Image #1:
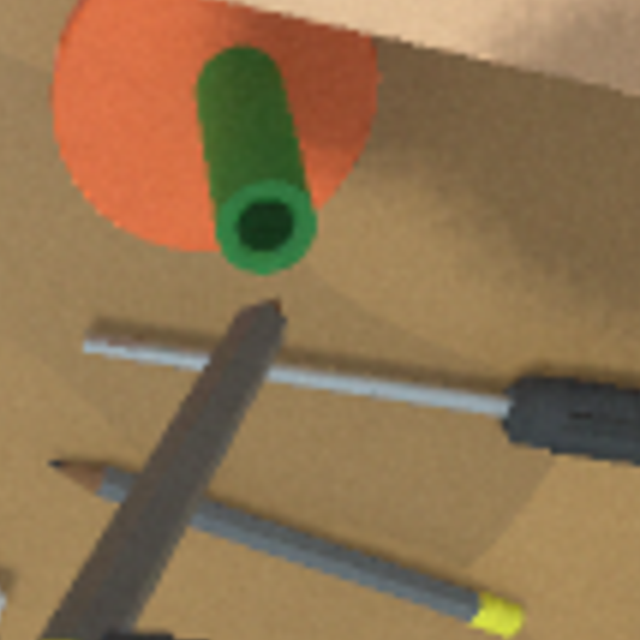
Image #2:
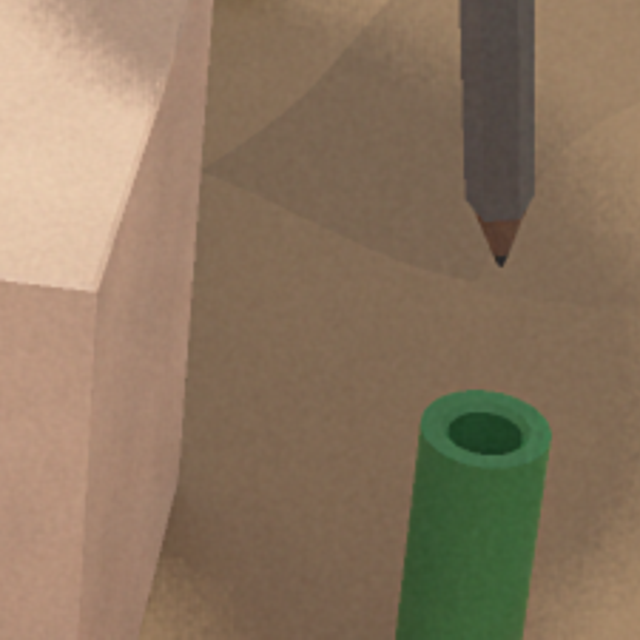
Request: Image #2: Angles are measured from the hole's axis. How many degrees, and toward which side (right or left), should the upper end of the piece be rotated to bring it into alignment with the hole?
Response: 5.2° to the right
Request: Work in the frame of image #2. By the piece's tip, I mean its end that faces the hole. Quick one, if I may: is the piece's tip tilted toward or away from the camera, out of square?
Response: Away
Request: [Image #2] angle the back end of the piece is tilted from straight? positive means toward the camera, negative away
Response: +19.1°
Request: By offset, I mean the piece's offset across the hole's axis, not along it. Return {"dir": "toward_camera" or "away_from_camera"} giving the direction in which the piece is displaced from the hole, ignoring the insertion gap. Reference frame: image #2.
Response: {"dir": "toward_camera"}
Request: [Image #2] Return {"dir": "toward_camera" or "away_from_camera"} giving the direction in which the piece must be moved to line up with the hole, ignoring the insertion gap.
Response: {"dir": "away_from_camera"}
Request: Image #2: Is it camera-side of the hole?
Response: Yes.
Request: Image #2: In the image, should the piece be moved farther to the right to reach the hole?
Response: Yes
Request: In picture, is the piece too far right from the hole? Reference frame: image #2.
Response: No
